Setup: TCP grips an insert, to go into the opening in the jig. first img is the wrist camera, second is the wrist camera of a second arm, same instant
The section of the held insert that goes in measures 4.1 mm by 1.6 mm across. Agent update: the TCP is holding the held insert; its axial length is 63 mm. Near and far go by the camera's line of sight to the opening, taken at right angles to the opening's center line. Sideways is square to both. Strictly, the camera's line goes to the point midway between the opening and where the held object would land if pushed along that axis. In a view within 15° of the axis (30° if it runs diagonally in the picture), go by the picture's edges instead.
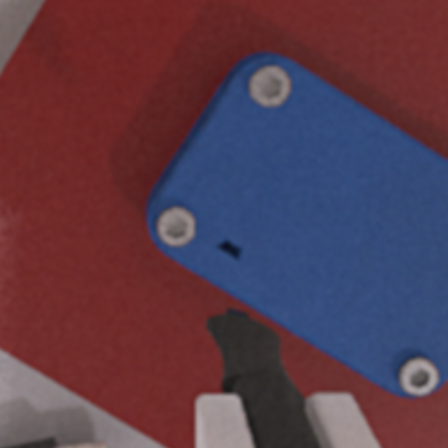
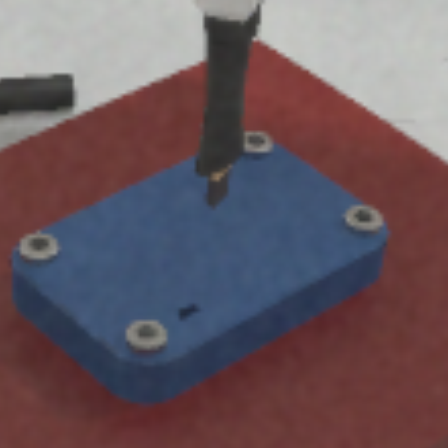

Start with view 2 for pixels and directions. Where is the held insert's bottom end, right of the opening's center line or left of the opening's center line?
Right
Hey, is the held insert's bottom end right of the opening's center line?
Yes
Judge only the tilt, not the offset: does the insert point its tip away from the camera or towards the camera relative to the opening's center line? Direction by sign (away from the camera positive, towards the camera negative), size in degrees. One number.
0
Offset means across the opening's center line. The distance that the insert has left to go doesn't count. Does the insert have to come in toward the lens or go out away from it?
out
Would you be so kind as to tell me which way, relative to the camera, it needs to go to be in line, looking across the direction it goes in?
Away from the camera
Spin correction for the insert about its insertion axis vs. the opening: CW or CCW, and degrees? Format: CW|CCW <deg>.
CW 15
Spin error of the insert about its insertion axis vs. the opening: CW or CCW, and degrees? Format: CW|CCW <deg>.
CCW 15
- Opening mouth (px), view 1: (230, 249)
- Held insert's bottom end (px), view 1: (236, 314)
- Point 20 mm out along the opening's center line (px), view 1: (244, 283)
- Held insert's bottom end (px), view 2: (215, 200)
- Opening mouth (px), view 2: (188, 310)
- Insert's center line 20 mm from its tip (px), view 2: (225, 91)
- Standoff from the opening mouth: 24.9 mm
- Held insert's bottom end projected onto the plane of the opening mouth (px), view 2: (204, 322)
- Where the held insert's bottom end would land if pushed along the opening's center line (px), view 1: (220, 267)
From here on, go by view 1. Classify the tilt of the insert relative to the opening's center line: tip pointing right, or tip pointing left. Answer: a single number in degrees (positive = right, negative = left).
0
